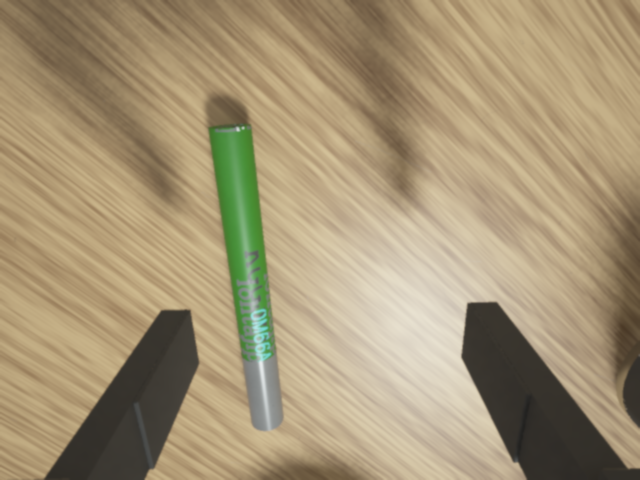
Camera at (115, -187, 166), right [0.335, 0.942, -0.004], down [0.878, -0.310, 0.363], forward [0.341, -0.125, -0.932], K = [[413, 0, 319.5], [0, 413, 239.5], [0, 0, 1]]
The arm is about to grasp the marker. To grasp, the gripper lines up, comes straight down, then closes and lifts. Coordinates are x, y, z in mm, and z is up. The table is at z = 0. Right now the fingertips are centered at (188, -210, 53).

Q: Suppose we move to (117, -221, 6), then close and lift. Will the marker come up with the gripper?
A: Yes.

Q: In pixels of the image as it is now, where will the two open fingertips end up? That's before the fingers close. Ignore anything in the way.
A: (120, 120) and (350, 113)

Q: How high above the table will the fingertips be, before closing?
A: 6 mm

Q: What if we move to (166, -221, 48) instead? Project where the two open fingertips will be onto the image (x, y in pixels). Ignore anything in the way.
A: (141, 283) and (409, 276)

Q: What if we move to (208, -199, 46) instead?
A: (254, 360) and (500, 355)
